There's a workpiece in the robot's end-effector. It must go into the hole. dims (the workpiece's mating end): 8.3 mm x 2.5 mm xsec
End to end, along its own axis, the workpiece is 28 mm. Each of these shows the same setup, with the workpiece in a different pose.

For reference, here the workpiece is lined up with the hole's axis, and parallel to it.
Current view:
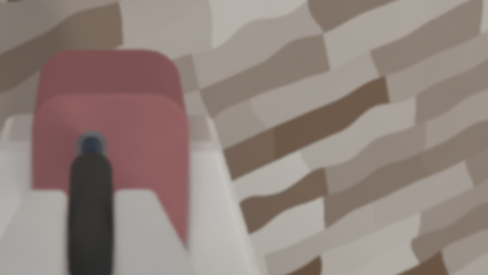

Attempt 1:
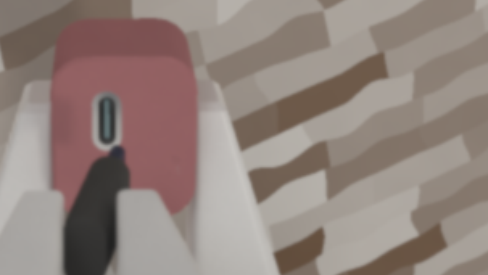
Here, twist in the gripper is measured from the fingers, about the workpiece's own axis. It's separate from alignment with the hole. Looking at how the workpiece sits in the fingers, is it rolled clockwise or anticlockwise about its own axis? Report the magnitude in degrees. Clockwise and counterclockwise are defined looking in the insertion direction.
0 deg

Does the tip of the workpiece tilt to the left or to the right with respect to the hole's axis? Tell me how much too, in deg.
10 deg right
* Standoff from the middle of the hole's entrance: 13.7 mm

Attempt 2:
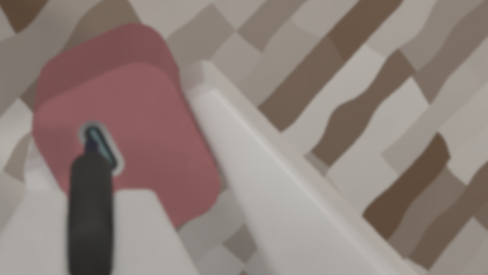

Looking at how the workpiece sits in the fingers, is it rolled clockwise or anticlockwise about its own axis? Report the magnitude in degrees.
0 deg

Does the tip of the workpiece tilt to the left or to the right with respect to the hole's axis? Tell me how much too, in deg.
0 deg
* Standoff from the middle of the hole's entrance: 6.6 mm

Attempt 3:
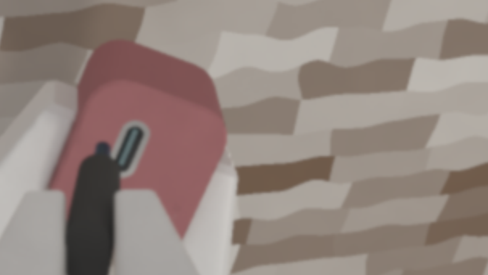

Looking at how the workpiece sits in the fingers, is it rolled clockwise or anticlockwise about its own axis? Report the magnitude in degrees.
0 deg

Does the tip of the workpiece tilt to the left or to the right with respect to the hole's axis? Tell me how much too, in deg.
4 deg right
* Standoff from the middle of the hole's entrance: 9.7 mm

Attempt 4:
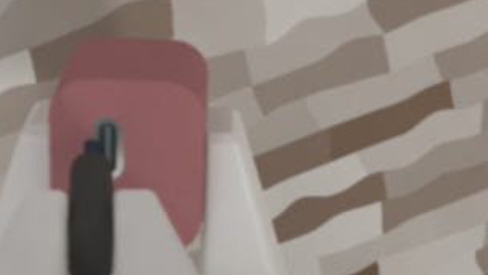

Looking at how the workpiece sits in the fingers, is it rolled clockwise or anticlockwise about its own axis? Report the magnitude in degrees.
0 deg

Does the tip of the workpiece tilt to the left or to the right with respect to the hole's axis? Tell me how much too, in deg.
6 deg left
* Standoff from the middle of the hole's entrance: 2.0 mm

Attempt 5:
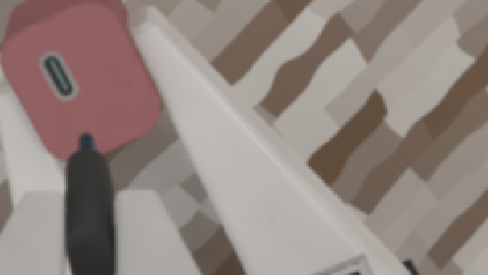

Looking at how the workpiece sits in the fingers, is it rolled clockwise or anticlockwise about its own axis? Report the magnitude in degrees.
11 deg anticlockwise

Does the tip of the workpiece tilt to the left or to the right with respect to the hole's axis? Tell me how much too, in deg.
1 deg left
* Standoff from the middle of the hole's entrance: 42.3 mm

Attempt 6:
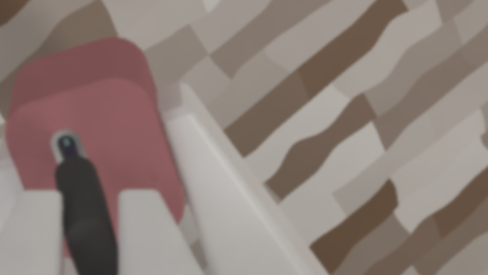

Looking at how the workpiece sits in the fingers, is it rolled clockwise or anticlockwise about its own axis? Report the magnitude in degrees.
17 deg anticlockwise

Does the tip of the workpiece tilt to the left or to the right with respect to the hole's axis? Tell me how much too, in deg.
6 deg left
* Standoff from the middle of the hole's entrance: 6.0 mm

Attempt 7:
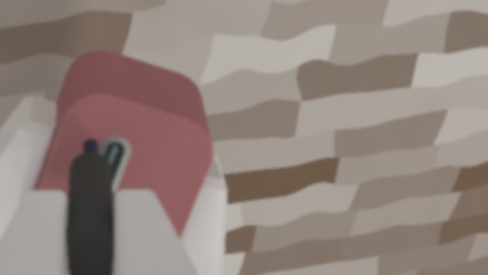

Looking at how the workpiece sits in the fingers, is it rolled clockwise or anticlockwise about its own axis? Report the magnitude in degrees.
2 deg anticlockwise

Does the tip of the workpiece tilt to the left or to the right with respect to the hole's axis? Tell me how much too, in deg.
0 deg
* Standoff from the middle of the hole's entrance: 0.1 mm
